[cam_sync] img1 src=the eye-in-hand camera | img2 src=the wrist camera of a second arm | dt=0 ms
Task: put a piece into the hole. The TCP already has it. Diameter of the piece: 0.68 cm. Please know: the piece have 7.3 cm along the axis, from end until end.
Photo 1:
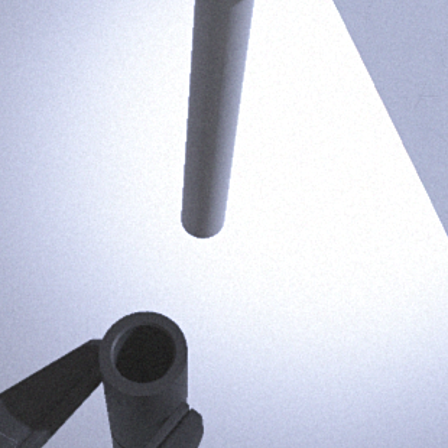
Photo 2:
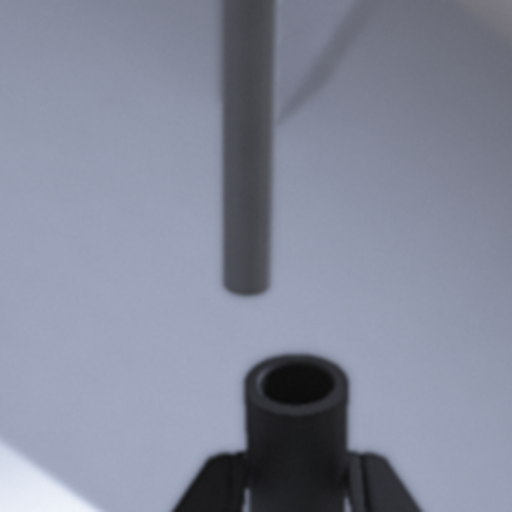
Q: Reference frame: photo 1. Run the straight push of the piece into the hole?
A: Not yet. Move the piece 8.9 mm to the left and 20.2 mm nearer to the camera. Then guide it straight in.
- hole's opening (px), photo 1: (143, 352)
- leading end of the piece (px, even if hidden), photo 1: (202, 220)
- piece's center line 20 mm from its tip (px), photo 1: (209, 149)
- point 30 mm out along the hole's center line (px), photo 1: (135, 247)
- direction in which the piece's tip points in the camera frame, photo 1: [-0.11, 0.62, 0.78]
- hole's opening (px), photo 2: (296, 382)
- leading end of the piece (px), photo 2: (247, 286)
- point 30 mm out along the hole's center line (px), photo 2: (294, 132)
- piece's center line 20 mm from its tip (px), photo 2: (249, 143)
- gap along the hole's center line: 0.5 mm
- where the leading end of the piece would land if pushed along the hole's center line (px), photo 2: (247, 289)
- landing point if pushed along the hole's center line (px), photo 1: (202, 221)
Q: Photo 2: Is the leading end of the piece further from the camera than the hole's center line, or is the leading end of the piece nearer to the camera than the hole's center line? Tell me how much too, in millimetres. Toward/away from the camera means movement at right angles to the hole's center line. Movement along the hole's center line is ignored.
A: 21.3 mm further
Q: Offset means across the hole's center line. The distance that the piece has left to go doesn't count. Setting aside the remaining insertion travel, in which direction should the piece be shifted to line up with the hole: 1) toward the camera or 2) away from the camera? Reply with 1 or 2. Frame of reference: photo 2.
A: 1
